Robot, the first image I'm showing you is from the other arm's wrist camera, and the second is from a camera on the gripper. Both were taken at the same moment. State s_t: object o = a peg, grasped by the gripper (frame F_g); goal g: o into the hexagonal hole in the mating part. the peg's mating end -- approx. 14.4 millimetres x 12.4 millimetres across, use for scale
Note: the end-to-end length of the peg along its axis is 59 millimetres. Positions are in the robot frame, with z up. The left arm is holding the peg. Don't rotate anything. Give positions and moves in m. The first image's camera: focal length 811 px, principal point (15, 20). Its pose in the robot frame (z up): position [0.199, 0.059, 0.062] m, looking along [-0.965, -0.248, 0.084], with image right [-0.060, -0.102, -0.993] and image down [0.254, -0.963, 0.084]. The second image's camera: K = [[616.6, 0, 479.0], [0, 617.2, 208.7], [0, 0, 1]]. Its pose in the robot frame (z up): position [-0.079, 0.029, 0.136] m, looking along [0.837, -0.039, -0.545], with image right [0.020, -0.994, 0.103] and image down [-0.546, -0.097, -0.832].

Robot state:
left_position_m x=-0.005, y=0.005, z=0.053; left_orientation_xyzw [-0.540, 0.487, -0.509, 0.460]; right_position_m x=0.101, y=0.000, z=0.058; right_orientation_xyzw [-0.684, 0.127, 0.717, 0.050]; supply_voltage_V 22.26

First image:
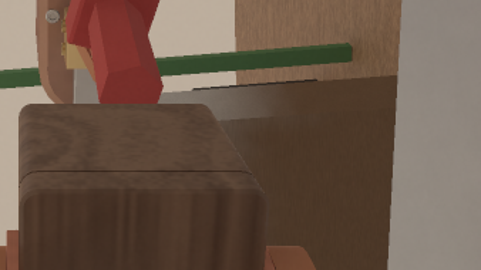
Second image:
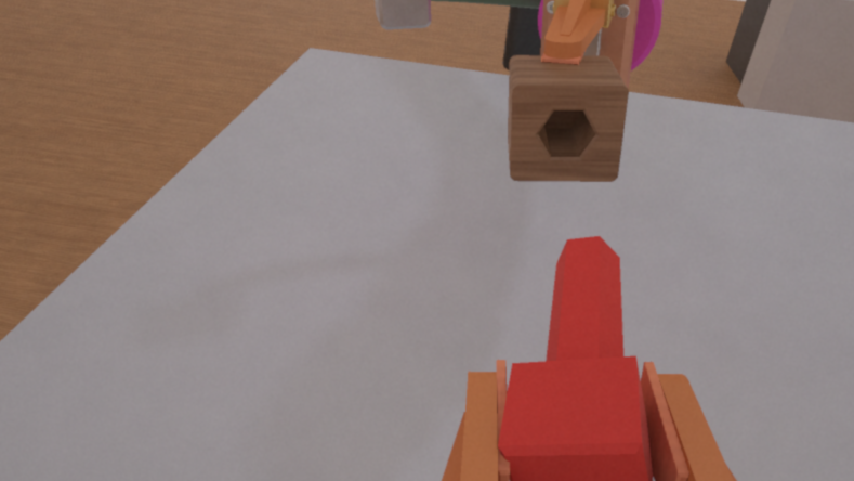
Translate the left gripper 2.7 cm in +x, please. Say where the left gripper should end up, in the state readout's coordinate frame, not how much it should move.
x=0.022, y=0.005, z=0.053
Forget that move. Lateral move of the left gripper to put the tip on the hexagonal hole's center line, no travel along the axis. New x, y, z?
x=-0.004, y=0.006, z=0.063
